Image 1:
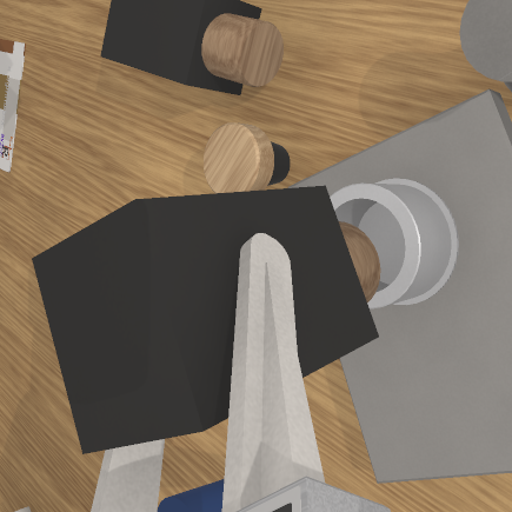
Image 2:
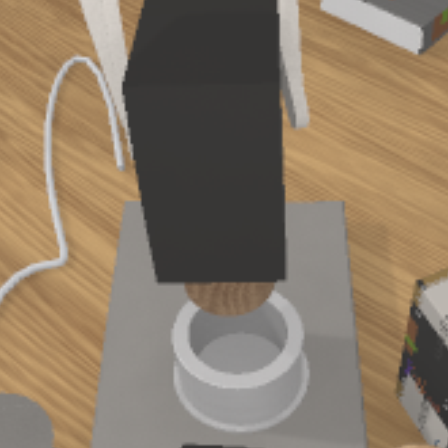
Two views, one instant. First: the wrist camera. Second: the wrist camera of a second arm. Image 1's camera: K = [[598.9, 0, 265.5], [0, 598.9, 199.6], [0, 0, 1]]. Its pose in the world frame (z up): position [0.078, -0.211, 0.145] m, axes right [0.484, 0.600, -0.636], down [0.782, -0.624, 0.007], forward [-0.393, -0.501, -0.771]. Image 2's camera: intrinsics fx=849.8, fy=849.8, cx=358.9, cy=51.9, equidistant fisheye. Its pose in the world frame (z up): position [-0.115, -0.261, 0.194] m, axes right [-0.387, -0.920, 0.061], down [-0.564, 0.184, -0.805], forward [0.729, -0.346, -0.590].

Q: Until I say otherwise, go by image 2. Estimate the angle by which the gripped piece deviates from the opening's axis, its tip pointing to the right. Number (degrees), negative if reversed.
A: 1

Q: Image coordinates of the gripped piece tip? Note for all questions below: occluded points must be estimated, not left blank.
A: x=230, y=283

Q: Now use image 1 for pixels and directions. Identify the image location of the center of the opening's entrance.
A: x=361, y=246

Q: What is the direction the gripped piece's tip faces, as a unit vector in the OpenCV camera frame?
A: [0.60, -0.06, 0.80]

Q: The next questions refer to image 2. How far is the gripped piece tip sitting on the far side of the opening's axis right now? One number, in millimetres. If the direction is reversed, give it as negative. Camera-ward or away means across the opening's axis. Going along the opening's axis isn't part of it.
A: 5.5

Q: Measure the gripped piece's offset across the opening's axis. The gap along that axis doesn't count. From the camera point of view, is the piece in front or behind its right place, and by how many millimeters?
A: Behind, 5.5 mm

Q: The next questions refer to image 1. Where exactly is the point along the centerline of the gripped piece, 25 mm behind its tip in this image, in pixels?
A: x=292, y=280

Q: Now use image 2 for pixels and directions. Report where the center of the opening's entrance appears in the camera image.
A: x=237, y=332

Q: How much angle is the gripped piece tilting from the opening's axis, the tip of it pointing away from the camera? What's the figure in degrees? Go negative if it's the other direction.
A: -4

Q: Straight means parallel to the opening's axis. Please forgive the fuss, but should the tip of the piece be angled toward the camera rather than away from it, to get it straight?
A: No

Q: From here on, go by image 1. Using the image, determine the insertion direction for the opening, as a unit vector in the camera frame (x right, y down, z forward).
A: [0.64, -0.01, 0.77]

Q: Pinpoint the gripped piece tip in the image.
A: x=340, y=266

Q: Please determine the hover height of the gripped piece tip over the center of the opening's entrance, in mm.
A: 17.3

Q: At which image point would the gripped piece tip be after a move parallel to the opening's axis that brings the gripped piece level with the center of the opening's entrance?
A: x=370, y=261

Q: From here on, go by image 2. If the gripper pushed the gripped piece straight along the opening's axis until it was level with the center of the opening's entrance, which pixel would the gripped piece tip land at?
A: x=232, y=318

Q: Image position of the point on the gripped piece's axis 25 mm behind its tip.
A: x=223, y=222

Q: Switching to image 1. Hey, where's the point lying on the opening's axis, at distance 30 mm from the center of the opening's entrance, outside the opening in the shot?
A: x=305, y=253

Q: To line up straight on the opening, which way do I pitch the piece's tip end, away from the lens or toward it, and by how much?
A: Toward the lens, 2°
